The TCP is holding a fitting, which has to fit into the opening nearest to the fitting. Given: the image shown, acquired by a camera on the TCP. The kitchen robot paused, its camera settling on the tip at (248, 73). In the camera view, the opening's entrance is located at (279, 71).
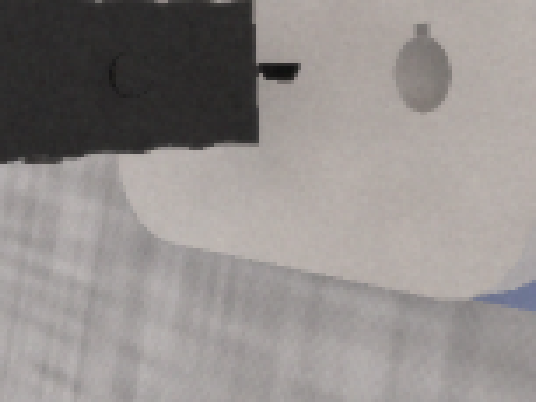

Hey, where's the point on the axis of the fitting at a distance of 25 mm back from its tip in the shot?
(43, 79)

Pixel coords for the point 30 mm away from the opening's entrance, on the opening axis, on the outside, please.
(37, 78)

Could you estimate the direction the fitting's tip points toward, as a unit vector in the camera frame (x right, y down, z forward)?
[0.79, -0.02, 0.61]

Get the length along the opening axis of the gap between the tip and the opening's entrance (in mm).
4.5 mm

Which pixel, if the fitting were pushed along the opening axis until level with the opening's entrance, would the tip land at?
(280, 72)

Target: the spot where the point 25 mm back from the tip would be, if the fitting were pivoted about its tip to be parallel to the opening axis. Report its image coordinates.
(43, 79)

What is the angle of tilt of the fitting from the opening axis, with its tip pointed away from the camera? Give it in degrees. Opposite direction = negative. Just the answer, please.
0.0
